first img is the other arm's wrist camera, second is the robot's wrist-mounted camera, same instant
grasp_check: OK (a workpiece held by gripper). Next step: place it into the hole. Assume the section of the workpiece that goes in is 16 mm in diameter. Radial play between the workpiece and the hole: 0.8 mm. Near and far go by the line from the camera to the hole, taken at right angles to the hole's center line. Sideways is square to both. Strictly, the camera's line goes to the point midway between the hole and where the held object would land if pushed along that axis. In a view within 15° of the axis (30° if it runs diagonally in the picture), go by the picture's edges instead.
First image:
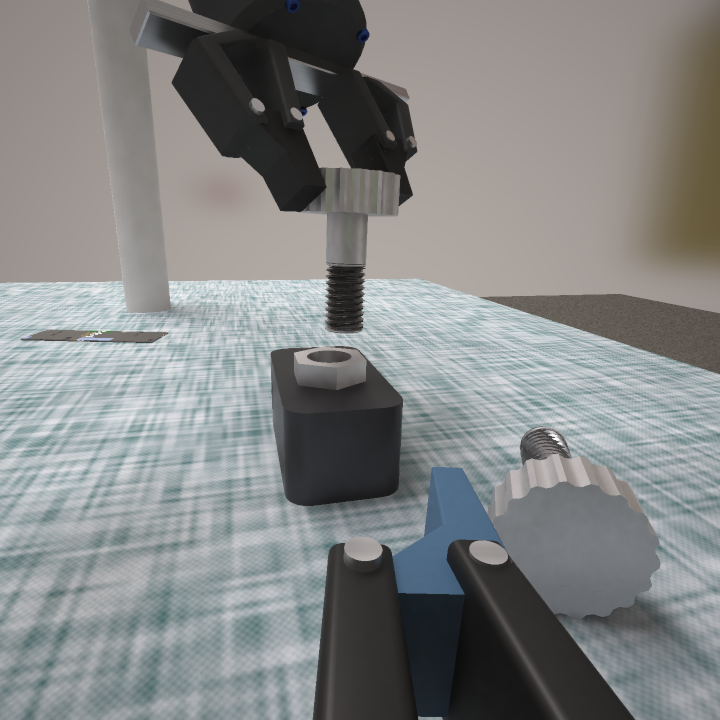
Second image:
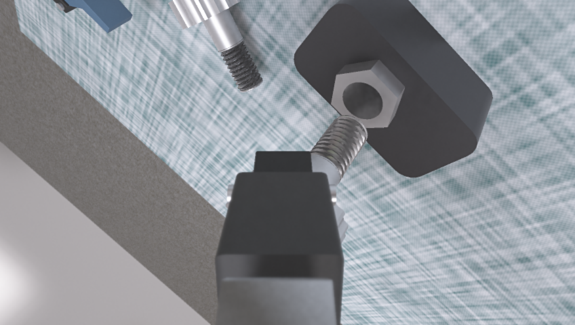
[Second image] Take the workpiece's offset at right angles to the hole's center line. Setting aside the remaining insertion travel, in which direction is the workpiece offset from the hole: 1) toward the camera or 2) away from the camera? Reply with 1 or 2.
2
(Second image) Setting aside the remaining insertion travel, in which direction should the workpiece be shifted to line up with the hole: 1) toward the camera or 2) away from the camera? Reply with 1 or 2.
1
